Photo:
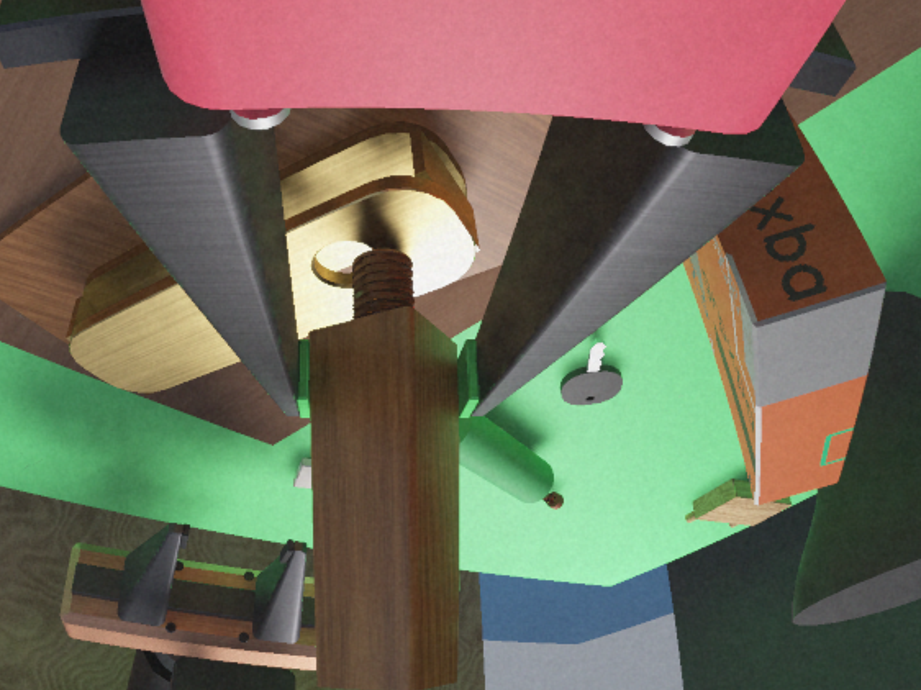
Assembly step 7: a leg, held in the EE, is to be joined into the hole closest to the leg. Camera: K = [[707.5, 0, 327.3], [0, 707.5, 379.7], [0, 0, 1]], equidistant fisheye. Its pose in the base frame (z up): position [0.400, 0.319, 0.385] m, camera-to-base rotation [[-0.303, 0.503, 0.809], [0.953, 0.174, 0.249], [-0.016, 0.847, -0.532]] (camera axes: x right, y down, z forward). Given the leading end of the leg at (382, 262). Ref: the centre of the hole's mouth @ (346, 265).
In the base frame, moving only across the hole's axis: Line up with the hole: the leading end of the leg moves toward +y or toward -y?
-y
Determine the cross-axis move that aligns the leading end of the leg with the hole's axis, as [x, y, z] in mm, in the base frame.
[5.9, -7.6, 0.0]
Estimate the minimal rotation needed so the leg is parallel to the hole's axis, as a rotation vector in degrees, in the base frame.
[4, -12, 0]
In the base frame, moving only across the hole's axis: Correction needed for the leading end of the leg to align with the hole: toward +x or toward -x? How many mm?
5.9 mm +x
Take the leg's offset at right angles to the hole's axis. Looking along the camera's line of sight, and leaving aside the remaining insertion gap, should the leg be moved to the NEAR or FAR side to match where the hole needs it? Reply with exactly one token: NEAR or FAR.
FAR
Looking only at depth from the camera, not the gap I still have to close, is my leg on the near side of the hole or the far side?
It's on the near side.
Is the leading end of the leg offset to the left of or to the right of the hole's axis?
Right
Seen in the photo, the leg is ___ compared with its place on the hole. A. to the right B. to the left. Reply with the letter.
A
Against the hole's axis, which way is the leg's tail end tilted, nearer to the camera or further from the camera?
Further
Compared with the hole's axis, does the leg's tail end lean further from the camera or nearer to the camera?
Further
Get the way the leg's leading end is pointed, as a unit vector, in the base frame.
[-0.20, -0.07, -0.98]
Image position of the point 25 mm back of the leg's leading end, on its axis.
(385, 353)
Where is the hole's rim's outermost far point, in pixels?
(347, 286)
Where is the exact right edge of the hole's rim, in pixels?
(379, 265)
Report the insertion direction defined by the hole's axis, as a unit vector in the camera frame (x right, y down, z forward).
[0.02, -0.85, 0.53]
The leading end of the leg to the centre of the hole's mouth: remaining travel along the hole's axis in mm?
1.7 mm
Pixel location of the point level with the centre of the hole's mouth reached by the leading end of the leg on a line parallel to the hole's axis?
(382, 257)
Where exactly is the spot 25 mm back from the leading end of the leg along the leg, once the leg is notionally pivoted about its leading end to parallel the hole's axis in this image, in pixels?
(385, 342)
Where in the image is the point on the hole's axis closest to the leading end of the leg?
(346, 270)
